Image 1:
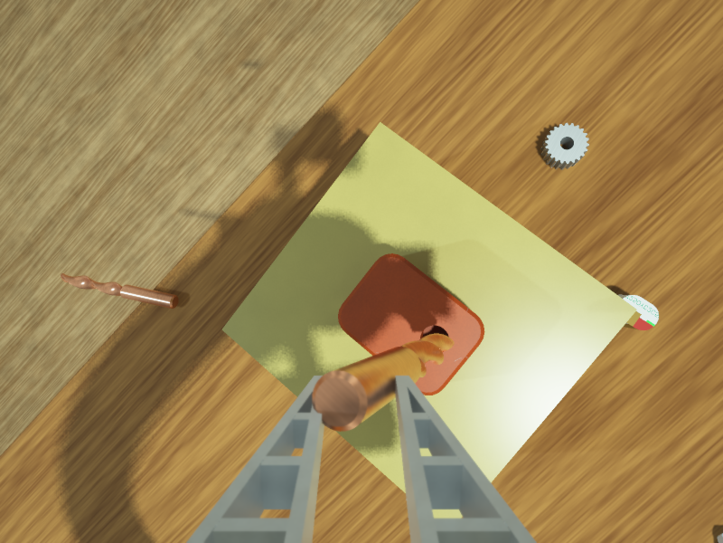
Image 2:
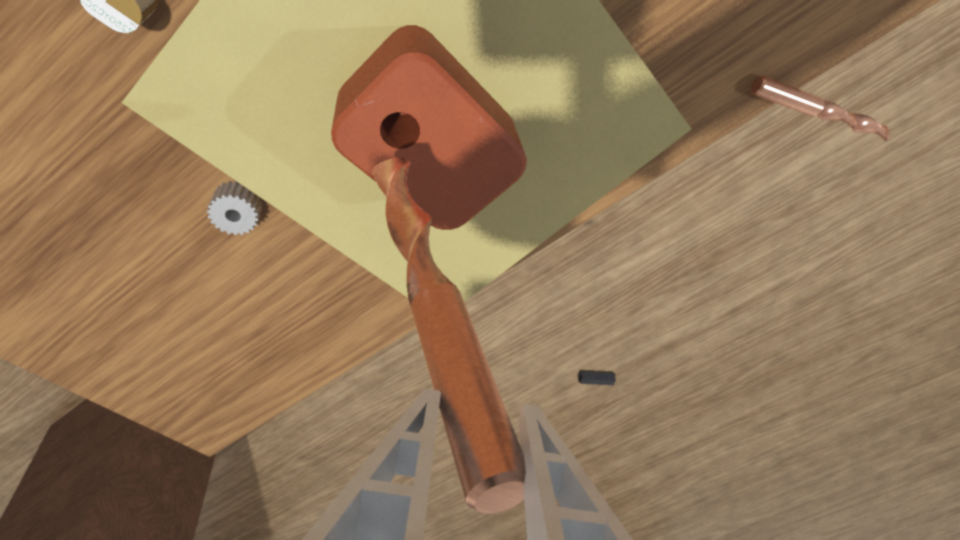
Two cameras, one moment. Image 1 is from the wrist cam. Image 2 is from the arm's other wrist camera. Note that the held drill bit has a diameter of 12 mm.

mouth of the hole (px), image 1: (434, 339)
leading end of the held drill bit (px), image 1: (440, 345)
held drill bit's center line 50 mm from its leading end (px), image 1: (411, 361)
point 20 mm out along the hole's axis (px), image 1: (433, 344)
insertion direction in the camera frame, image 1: [0.18, 0.05, 0.98]
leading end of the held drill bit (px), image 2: (391, 166)
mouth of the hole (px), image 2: (400, 130)
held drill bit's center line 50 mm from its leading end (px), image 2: (425, 269)
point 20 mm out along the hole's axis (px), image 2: (400, 159)
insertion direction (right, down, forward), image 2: [-0.12, -0.63, 0.77]
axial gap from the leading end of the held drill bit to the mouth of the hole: 25.4 mm
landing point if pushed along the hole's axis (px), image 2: (390, 130)
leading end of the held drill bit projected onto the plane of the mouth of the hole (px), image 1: (441, 340)

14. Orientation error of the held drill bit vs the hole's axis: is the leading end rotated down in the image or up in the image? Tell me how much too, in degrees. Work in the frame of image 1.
0°

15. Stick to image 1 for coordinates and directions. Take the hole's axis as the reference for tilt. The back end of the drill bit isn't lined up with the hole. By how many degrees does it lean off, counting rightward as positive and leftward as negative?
-10°

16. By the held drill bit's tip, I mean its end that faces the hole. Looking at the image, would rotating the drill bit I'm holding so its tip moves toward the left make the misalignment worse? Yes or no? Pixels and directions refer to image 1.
No

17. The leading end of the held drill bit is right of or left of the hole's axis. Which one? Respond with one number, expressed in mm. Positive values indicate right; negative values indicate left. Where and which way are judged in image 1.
3.1

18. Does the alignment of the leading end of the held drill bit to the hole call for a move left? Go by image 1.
yes

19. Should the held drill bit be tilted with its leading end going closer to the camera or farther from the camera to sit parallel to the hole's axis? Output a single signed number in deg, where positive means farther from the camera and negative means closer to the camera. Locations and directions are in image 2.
1
